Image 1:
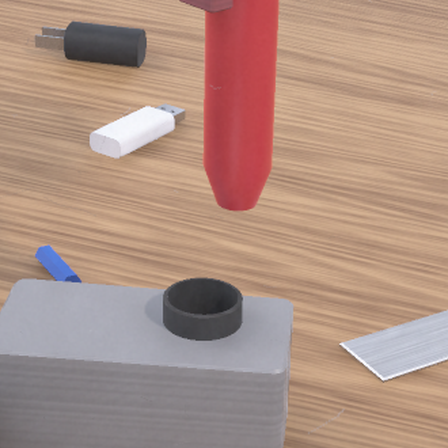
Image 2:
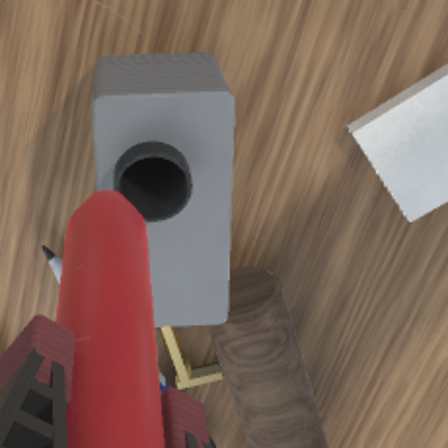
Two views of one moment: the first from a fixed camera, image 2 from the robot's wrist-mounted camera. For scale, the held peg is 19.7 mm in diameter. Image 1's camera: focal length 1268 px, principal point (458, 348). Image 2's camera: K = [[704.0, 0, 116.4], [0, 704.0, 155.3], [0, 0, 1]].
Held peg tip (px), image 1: (236, 202)
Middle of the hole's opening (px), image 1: (203, 296)
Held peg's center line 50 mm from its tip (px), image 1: (241, 37)
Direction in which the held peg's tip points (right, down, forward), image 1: [-0.12, 0.84, 0.53]
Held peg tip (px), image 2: (107, 209)
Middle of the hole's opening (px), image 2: (153, 188)
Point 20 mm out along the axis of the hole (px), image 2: (156, 223)
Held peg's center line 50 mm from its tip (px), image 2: (104, 337)
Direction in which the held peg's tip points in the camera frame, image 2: [0.00, -0.43, 0.90]
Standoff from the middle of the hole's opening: 25.5 mm
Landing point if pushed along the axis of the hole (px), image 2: (107, 166)
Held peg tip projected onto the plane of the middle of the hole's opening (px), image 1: (234, 277)
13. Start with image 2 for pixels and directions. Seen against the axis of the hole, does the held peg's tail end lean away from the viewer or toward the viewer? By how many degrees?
0°
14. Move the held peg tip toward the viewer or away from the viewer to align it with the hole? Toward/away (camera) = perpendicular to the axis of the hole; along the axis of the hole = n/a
Away
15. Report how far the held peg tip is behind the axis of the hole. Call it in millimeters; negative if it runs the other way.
-8.0
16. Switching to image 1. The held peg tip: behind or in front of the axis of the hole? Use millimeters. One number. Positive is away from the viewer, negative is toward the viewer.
12.2
